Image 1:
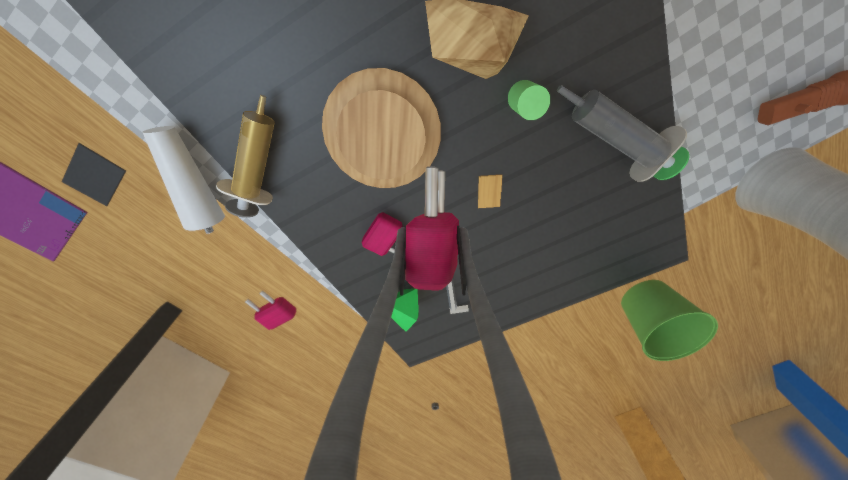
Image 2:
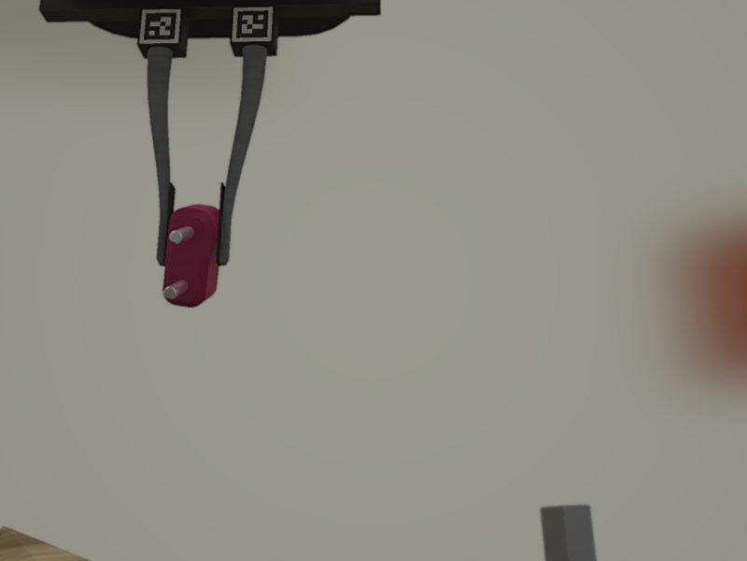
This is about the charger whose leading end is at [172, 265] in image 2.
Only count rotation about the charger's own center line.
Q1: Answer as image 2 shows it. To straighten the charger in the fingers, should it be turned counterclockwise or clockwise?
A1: Counterclockwise
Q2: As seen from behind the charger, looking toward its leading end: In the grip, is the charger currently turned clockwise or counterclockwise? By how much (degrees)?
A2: 9° counterclockwise
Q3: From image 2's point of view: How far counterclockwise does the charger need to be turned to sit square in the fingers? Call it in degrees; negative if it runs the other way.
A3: +9
